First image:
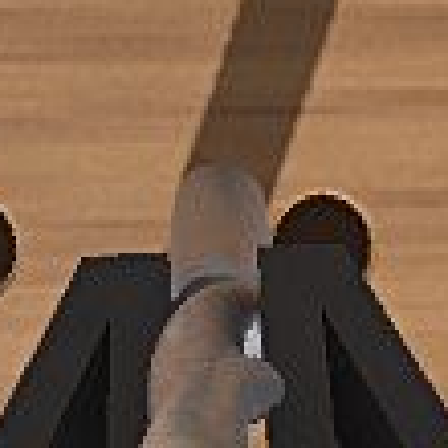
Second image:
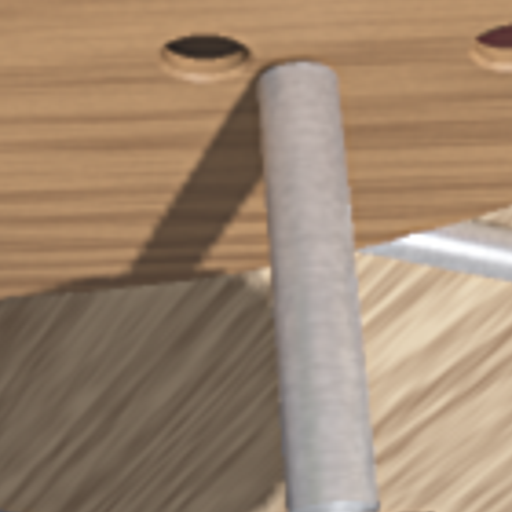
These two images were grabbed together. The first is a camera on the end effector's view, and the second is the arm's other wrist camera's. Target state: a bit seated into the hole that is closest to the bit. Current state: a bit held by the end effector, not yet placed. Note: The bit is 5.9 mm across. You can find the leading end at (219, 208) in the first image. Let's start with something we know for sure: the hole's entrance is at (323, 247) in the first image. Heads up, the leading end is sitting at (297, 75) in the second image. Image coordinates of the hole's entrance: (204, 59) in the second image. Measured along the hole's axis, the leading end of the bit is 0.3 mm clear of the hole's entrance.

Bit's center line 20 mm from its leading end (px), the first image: (218, 274)
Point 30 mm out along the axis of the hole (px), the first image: (382, 367)
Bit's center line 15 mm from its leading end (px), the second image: (313, 269)
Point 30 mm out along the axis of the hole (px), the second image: (199, 487)
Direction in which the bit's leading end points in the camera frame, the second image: [-0.08, -0.83, 0.55]
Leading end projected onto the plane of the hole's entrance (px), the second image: (297, 71)
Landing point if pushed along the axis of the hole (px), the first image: (219, 207)

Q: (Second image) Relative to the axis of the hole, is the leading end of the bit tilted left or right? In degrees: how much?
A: 3 degrees left

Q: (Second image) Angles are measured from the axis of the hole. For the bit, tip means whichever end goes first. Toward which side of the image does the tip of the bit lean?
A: Left

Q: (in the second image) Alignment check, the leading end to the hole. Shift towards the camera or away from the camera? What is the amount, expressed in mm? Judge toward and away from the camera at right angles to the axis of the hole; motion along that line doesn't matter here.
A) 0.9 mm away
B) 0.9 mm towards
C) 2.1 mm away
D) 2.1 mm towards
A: D

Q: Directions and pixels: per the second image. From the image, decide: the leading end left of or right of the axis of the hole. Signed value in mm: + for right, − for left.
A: 6.7

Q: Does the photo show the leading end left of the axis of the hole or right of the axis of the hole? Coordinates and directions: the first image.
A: Left

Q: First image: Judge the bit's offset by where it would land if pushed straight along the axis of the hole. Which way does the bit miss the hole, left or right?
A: left
